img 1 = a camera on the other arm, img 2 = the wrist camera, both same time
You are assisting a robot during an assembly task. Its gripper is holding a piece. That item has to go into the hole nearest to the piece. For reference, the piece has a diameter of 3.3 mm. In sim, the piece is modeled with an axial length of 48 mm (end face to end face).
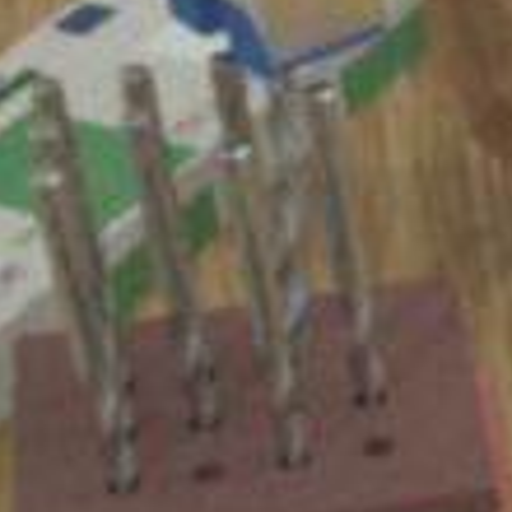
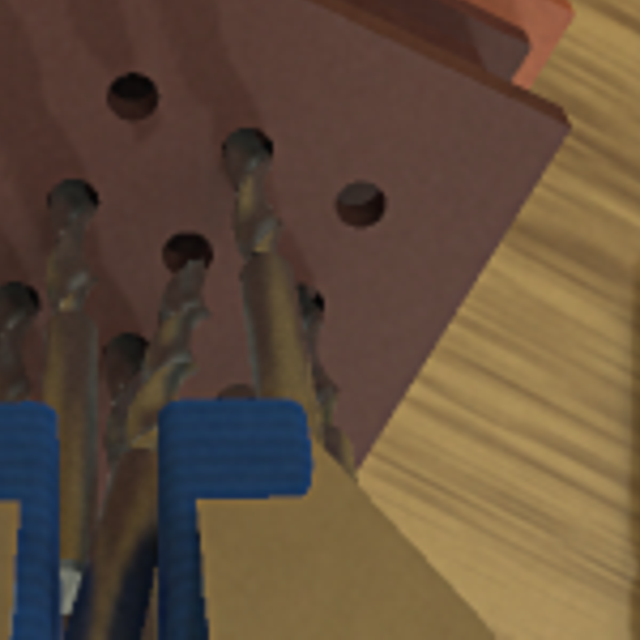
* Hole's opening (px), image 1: [287, 410]
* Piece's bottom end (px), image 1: [295, 350]
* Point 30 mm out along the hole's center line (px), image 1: [238, 159]
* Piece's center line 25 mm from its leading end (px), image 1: [281, 111]
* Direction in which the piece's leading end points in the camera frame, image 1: [-0.02, 0.87, 0.48]
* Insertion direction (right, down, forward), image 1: [0.05, 0.74, 0.68]
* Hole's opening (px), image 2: [187, 254]
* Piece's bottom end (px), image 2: [192, 281]
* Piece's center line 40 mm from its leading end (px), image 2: [107, 619]
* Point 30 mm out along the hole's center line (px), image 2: [213, 568]
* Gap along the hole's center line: 7 mm
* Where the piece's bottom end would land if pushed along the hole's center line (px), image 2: [187, 226]
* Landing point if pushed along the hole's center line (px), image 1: [305, 402]
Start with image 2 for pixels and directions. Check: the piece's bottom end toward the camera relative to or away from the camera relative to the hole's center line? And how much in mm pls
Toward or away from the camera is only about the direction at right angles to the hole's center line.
Toward, 2 mm
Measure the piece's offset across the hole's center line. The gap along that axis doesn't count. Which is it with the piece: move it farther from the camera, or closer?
Move it farther from the camera, 2 mm.
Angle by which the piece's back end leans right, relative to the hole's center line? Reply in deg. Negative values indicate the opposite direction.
-7.1
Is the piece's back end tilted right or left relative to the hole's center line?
Left
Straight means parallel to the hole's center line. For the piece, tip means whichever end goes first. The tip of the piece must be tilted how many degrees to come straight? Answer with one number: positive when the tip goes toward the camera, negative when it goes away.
+12.3°
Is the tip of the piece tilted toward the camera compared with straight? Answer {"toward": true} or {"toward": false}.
{"toward": false}
